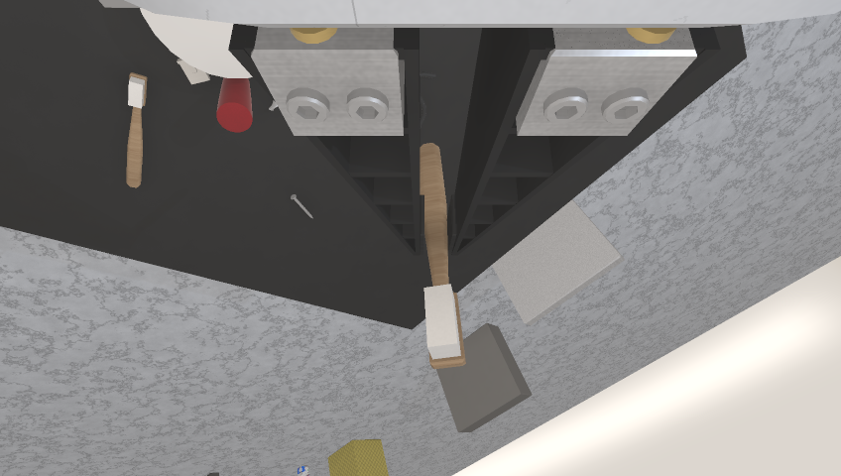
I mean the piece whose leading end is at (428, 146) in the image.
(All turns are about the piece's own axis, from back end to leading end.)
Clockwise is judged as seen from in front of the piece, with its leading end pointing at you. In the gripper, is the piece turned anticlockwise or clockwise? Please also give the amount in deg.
clockwise, 11°
